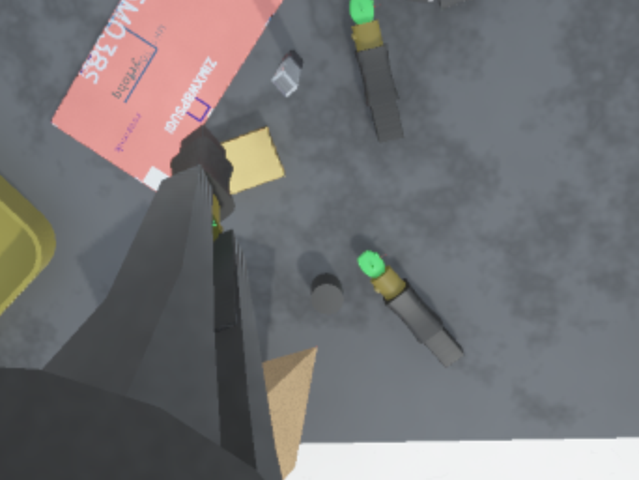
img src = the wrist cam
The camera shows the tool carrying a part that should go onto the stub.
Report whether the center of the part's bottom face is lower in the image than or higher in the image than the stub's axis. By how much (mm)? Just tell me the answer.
lower, 18.5 mm
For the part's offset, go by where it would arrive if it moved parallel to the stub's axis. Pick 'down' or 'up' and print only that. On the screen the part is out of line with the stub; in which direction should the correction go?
up
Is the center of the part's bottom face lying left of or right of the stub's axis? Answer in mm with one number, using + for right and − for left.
-23.6
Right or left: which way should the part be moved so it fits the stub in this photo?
right
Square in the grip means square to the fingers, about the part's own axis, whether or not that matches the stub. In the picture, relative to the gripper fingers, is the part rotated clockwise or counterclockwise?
It's rotated counterclockwise.
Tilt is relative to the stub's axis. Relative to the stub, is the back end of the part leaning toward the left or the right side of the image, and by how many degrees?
Toward the right side, 7 degrees
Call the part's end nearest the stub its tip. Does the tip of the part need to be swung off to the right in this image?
Yes.
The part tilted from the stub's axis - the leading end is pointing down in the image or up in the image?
up
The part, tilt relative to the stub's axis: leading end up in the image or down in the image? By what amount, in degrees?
up, 9°
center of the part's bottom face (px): [203, 145]
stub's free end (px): [284, 83]
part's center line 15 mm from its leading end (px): [202, 164]
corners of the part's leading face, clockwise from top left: [179, 141], [202, 122], [226, 150], [203, 167]
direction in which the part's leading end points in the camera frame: [0.00, -0.32, 0.95]
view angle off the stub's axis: 6°
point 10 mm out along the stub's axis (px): [283, 87]
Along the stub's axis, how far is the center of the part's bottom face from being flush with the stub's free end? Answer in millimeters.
Can't tell exactly when looking along the axis: probably 0 to 8 mm. A look from the side would help.
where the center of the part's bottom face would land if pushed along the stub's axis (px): [204, 144]
